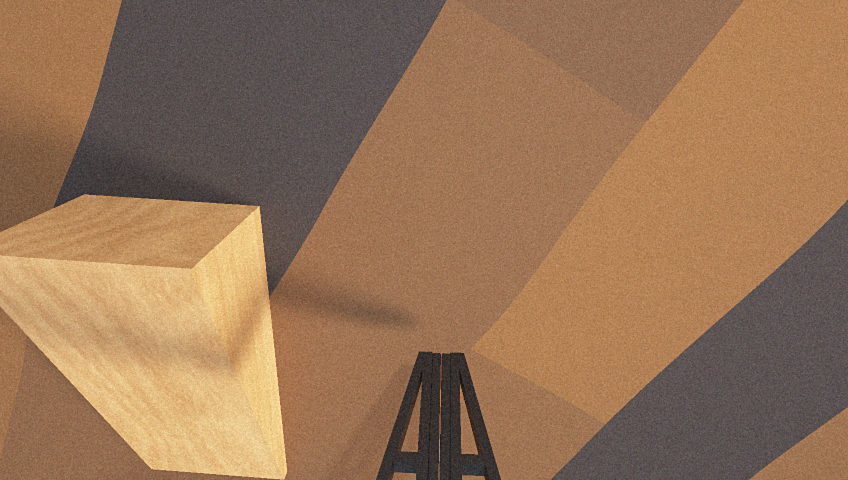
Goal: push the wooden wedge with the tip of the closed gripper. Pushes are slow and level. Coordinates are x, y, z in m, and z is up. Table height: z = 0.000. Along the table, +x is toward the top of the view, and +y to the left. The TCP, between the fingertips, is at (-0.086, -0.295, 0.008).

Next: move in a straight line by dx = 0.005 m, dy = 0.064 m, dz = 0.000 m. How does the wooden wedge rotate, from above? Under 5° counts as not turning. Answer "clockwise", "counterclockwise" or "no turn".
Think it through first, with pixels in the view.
The push goes from (441, 357) to (194, 333).
In the view, it goes mostly left.
The center of mass is at (171, 340). Projected to the push's height, it's at (177, 333).
The push's line passes through the center of mass.
Pushing left, through the center of mass, slides it with almost no turn.
Answer: no turn
